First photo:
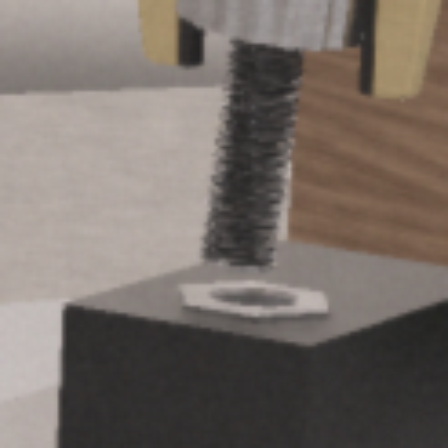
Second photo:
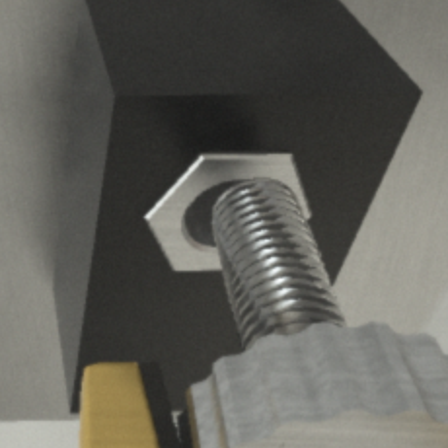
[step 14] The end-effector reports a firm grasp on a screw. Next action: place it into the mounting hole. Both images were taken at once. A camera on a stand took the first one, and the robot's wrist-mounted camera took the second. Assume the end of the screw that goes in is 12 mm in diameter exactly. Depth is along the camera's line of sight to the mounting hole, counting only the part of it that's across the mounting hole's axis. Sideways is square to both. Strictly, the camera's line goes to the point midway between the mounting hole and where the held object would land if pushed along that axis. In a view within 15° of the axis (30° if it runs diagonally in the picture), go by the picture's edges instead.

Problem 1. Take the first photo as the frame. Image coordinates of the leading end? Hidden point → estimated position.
(236, 262)
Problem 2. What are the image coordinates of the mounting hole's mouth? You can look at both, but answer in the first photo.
(255, 297)
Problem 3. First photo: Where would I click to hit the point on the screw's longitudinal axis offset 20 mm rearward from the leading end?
(255, 135)
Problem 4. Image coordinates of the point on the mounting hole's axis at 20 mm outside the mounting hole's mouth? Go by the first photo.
(262, 168)
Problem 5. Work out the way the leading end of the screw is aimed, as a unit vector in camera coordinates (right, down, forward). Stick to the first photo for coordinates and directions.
[-0.18, 0.92, 0.34]
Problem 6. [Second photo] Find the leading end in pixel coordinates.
(253, 211)
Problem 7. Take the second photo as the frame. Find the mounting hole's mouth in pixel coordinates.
(229, 218)
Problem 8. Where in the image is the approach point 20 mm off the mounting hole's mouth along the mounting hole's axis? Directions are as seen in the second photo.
(268, 311)
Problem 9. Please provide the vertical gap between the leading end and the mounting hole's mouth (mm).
6.2
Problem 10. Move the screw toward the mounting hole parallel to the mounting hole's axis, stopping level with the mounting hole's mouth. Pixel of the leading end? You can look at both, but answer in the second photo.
(241, 185)
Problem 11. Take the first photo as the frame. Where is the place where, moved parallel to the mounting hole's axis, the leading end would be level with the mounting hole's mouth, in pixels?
(234, 302)
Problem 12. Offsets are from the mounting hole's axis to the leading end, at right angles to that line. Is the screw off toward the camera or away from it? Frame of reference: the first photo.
toward
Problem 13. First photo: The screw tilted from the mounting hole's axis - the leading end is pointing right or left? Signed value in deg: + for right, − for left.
-5
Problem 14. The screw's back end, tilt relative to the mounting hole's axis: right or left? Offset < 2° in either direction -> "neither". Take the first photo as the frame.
Right
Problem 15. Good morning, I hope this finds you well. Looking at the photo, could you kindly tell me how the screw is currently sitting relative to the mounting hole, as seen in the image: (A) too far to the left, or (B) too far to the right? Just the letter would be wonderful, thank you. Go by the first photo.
A
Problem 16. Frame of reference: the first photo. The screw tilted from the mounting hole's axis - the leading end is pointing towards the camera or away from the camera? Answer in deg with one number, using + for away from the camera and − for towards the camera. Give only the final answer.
5
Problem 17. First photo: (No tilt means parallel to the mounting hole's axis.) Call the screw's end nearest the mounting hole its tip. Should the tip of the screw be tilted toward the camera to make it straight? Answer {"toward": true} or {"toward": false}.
{"toward": true}
